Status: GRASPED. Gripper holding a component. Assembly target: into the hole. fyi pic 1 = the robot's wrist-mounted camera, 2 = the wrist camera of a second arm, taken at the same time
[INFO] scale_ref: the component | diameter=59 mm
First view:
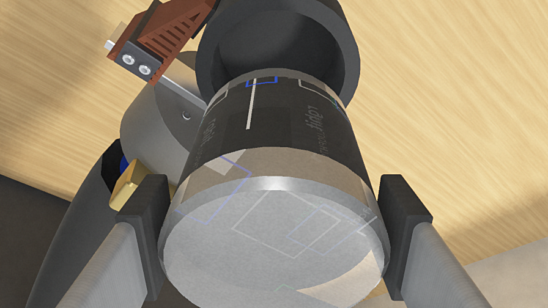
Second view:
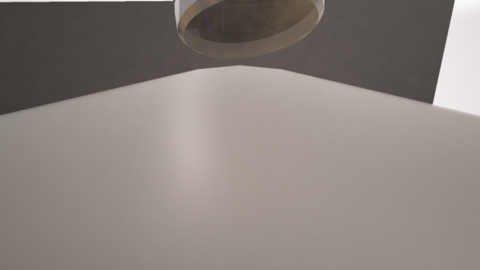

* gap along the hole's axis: 29.2 mm
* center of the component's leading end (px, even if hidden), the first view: (275, 135)
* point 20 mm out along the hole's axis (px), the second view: (237, 62)
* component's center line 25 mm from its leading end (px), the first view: (275, 175)
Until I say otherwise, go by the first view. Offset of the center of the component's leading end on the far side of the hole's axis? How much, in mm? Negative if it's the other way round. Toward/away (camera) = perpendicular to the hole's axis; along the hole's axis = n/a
9.1
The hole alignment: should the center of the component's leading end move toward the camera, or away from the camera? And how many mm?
9.1 mm toward
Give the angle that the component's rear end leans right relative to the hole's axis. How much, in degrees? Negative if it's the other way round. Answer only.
-1
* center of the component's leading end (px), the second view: (249, 36)
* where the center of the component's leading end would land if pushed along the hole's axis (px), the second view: (250, 105)
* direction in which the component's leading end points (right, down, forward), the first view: [0.01, -0.59, 0.81]
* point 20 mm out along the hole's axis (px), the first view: (278, 104)
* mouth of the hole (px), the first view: (277, 78)
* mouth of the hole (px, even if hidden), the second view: (238, 105)
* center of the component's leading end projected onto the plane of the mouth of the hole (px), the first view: (275, 96)
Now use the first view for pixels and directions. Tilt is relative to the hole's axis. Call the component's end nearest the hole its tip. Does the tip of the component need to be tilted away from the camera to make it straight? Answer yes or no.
no
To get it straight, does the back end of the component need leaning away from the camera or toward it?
Away from the camera
